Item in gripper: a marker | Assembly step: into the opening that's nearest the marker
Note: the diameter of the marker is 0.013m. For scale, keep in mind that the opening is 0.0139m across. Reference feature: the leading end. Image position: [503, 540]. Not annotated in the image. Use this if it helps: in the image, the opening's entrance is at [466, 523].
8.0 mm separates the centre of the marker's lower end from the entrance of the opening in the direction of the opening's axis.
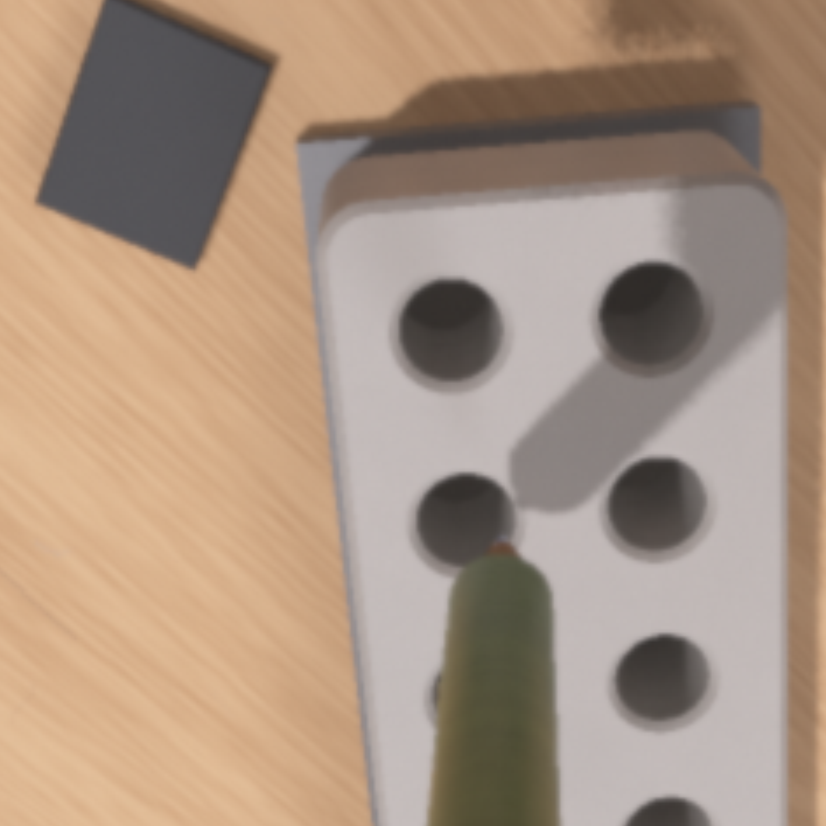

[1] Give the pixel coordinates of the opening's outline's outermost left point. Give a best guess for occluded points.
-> [417, 532]

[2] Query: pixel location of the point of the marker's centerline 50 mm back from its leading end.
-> [498, 694]

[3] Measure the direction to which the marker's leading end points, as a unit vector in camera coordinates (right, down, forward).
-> [0.01, -0.45, 0.89]

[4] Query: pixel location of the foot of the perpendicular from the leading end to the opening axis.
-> [469, 544]

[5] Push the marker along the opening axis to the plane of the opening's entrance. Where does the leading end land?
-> [499, 520]

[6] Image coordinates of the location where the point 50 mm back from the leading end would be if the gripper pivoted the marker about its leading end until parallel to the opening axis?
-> [533, 699]

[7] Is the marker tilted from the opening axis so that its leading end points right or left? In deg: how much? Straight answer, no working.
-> Right, 4°

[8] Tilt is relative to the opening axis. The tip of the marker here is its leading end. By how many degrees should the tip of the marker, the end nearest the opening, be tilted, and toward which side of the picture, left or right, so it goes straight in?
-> 4° to the left

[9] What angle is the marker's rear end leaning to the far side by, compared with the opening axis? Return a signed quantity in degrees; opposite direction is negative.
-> -1

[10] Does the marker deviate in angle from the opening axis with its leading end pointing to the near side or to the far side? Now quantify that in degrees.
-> Far side, 1°
